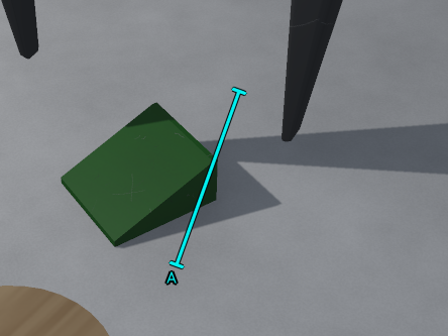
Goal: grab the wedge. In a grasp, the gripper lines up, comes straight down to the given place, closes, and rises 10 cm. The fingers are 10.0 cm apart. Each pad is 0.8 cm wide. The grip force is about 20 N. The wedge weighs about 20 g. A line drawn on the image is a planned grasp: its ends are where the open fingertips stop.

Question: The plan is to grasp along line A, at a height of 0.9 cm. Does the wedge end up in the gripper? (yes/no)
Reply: no
